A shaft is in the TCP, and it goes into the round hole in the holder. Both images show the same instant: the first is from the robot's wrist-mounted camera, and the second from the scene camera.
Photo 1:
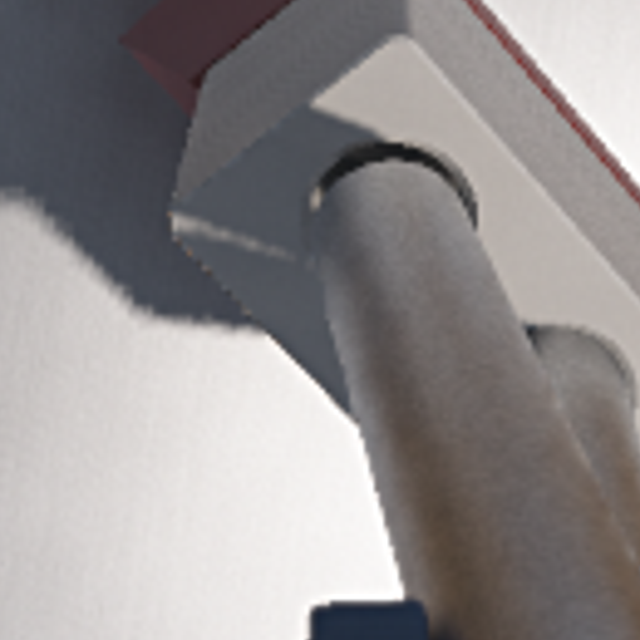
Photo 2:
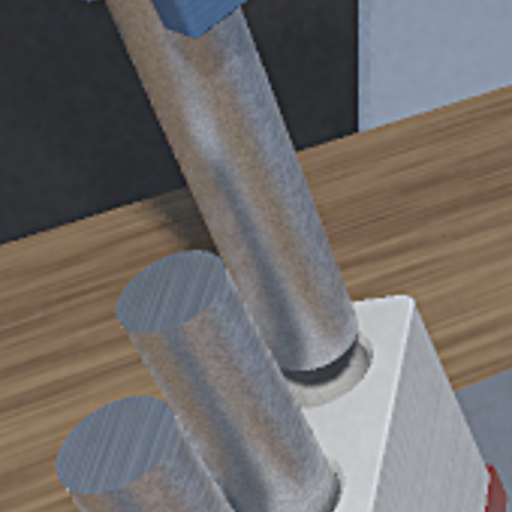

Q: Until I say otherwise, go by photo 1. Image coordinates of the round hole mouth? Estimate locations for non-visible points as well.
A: [388, 220]

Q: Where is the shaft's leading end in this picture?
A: [389, 235]

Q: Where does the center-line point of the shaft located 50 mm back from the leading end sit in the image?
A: [470, 450]

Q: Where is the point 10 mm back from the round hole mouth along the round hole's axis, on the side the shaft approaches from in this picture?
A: [389, 253]

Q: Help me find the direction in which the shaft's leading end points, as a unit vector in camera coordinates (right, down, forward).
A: [-0.20, -0.35, 0.91]

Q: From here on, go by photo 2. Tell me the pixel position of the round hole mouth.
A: [319, 366]

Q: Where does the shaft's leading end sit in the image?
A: [310, 332]

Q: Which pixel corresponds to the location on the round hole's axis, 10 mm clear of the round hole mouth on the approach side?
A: [300, 330]

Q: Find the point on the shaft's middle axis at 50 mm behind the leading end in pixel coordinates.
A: [228, 135]

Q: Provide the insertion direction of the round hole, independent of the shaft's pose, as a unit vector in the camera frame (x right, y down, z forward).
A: [0.33, 0.69, 0.64]

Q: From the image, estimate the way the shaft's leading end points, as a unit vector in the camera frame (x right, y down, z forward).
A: [0.25, 0.64, 0.73]

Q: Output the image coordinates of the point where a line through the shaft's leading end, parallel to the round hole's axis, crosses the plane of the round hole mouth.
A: [325, 362]

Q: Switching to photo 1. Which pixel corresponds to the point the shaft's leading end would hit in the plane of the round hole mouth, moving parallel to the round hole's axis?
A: [388, 208]

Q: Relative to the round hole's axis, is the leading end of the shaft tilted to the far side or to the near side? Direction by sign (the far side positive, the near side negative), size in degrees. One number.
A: 0

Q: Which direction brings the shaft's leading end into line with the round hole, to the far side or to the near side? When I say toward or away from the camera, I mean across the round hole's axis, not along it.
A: far side

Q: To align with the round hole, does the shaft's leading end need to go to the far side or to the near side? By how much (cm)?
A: far side, 0.1 cm

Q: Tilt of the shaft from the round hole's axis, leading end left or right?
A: left

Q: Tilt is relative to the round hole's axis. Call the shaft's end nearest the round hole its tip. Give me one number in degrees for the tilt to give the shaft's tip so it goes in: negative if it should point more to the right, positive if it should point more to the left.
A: -8°
